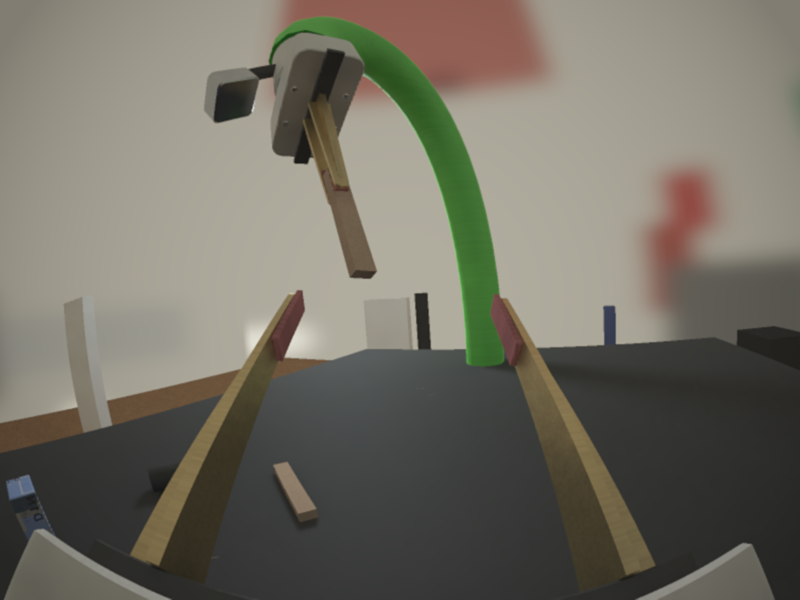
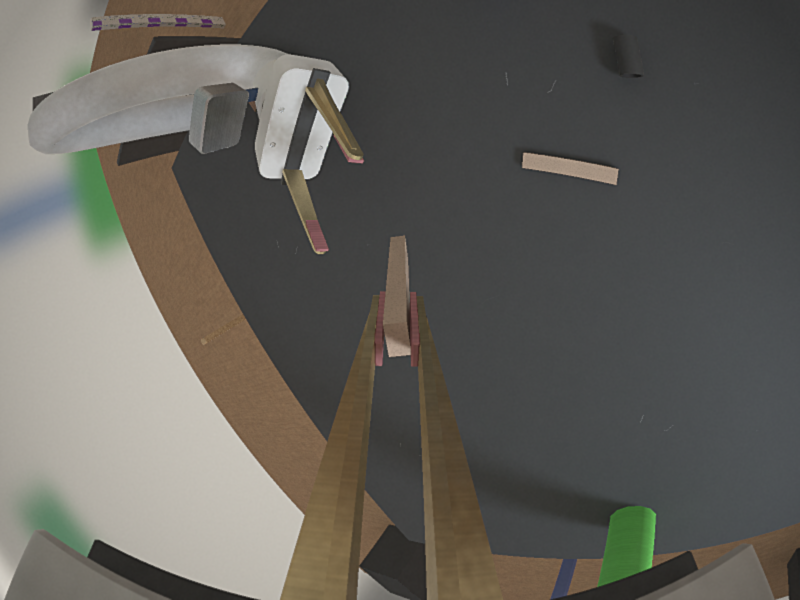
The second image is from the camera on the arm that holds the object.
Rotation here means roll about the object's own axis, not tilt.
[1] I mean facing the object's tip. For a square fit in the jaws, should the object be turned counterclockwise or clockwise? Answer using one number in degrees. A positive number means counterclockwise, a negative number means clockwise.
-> 9
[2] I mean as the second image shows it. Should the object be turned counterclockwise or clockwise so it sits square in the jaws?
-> Clockwise
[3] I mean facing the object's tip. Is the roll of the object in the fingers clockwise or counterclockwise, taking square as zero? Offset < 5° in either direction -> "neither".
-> Clockwise
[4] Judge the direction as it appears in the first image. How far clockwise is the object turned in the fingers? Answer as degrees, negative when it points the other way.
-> 9
